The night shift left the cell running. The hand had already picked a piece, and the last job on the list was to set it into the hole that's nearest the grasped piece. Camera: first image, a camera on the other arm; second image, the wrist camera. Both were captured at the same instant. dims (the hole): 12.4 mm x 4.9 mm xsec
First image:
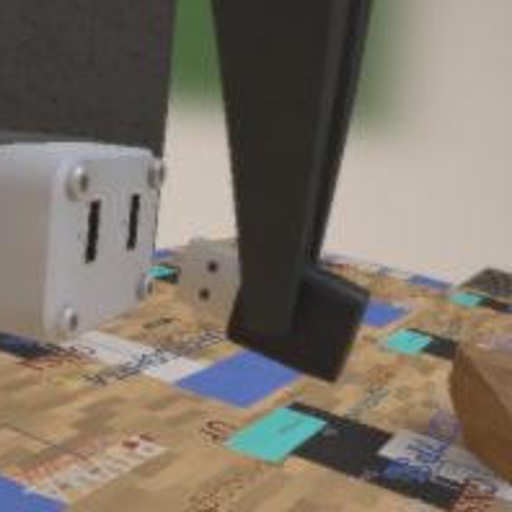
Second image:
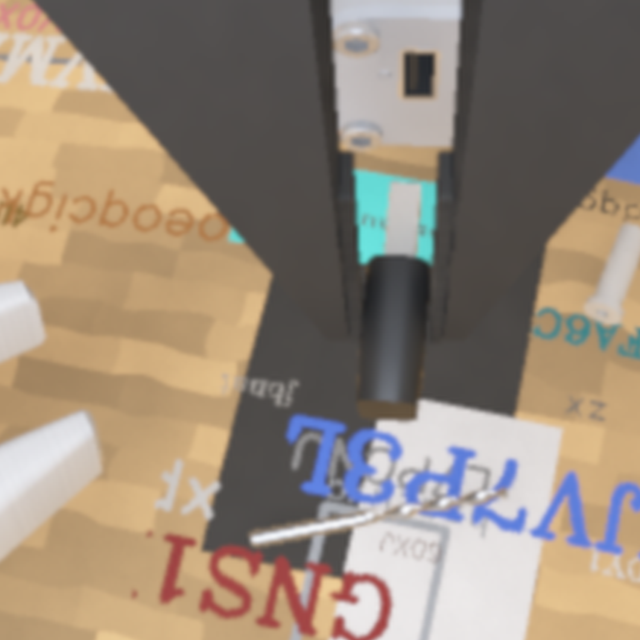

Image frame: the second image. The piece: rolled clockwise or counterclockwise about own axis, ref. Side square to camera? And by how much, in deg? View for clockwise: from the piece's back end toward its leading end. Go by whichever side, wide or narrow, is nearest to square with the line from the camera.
counterclockwise, 2°

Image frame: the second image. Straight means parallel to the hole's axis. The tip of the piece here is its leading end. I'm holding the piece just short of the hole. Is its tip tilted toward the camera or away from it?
Toward the camera.

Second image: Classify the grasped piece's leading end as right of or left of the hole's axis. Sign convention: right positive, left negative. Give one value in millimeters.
-1.7

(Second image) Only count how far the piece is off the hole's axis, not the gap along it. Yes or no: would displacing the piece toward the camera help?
Yes

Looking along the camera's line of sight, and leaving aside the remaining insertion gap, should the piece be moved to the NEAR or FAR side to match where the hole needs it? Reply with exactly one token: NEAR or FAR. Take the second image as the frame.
NEAR

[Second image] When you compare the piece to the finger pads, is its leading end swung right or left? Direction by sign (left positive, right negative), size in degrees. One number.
-5

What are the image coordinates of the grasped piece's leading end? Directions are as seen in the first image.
(185, 267)

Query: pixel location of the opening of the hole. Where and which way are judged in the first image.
(92, 231)

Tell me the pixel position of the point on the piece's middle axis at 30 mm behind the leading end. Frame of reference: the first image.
(336, 331)

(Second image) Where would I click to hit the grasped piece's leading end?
(406, 196)

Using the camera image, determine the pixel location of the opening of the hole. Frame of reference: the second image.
(418, 75)

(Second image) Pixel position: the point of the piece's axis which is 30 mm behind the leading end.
(389, 390)

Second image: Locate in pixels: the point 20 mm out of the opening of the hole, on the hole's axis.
(417, 183)

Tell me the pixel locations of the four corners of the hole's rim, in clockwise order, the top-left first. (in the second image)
(403, 51), (435, 52), (433, 98), (402, 97)

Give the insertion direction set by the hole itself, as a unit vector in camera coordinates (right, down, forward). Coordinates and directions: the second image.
[0.02, -0.98, 0.17]

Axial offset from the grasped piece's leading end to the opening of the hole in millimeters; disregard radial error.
20.3 mm

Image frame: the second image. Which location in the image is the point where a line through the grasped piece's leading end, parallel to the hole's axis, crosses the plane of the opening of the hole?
(407, 87)

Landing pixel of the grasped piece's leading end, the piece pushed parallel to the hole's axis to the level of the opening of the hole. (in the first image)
(87, 249)
